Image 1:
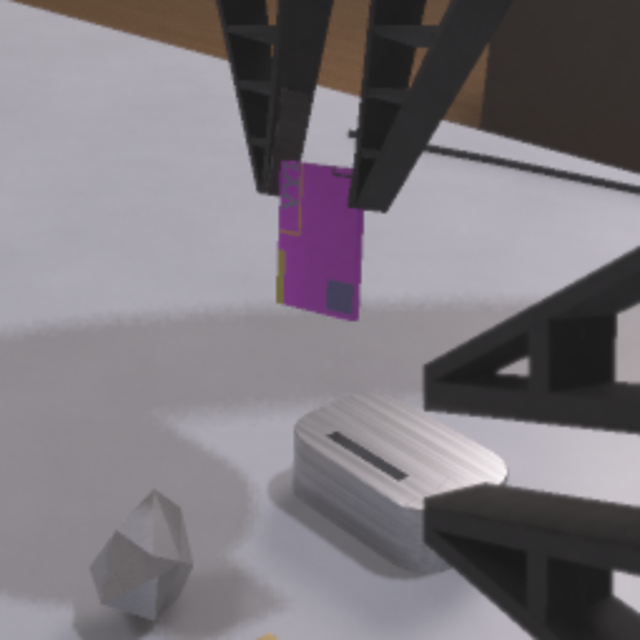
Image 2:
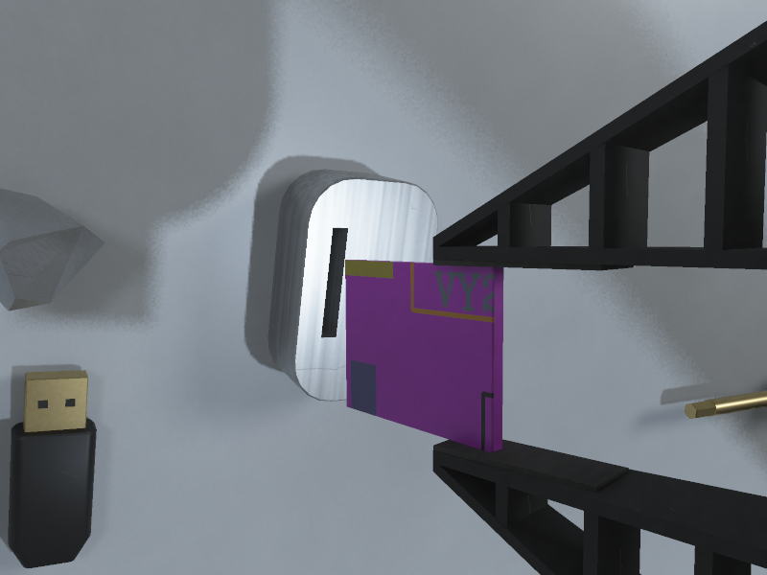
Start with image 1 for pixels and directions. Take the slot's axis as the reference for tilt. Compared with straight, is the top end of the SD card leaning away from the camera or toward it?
Away
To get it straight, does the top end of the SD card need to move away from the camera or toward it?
Toward
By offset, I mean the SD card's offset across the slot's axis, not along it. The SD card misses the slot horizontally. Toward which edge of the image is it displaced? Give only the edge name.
left
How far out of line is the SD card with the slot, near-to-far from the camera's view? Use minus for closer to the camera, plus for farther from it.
-10.4 mm
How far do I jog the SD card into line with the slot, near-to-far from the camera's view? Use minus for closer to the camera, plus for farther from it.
+10.4 mm
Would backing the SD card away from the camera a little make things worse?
No
